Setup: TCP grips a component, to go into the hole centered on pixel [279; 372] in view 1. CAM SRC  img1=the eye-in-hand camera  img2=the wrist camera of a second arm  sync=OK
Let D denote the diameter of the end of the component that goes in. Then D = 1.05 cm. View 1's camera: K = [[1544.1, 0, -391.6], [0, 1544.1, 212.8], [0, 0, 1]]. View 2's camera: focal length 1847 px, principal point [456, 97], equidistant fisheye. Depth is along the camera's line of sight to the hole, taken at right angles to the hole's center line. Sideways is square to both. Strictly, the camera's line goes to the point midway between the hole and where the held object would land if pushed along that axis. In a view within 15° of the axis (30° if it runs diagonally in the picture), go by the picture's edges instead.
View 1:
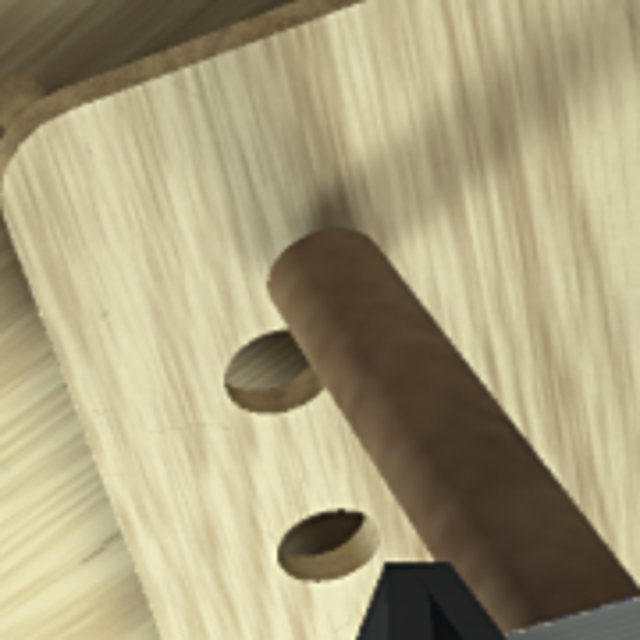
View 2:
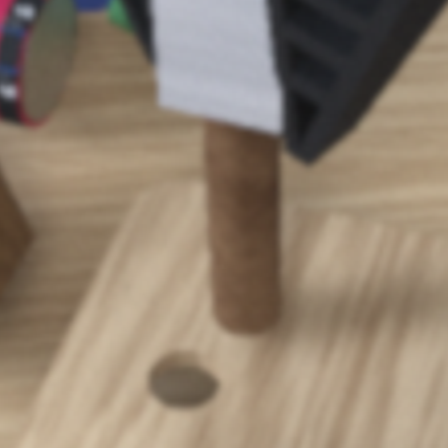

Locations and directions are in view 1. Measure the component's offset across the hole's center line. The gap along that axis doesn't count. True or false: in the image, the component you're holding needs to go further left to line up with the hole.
True
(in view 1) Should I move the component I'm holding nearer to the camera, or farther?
I should move it farther.
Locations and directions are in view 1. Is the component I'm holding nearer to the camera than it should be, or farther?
It's nearer than it should be.
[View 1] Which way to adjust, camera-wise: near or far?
Far.
